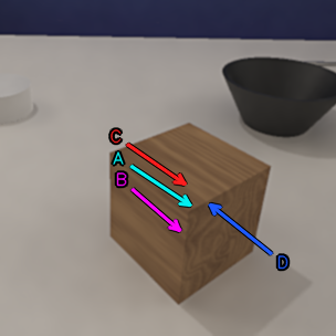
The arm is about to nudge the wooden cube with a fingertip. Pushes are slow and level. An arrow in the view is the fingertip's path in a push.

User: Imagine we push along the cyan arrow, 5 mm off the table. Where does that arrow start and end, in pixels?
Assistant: From (131, 166) to (189, 204)

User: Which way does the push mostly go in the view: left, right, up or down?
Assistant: right

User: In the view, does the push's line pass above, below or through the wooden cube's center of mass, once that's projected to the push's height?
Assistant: Above it

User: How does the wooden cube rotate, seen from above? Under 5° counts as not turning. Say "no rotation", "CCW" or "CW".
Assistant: CW
